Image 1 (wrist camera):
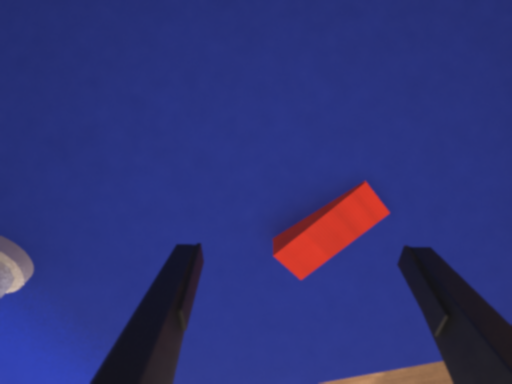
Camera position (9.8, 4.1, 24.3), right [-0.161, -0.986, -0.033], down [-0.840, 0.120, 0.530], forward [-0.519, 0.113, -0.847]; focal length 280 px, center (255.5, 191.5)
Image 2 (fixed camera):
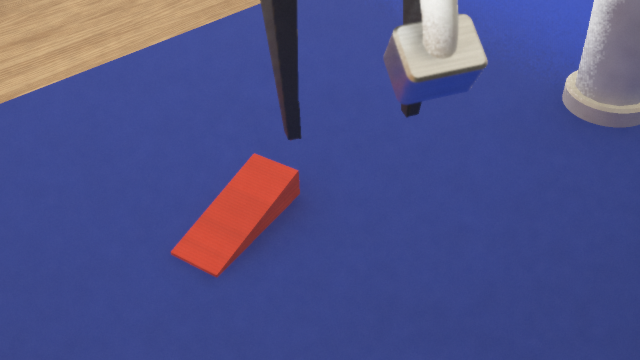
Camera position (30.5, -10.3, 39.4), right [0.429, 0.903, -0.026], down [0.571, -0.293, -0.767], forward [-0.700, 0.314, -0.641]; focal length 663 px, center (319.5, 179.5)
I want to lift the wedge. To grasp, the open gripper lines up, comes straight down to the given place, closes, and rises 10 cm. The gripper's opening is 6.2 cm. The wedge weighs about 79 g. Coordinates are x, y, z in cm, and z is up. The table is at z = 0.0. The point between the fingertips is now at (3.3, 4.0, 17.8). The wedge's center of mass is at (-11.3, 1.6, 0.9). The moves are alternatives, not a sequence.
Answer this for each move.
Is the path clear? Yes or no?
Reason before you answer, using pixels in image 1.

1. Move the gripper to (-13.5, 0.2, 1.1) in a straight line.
Path of the gripper's tip: (300, 253) to (331, 252)
Height above the table: 17.8 cm to 1.1 cm
After 22.2 cm, a finger hits the wedge at (295, 254).
Answer: No

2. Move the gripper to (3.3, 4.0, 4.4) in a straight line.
Path of the gripper's tip: (300, 253) to (281, 120)
Height above the table: 17.8 cm to 4.4 cm
Nothing is in the way.
Answer: Yes
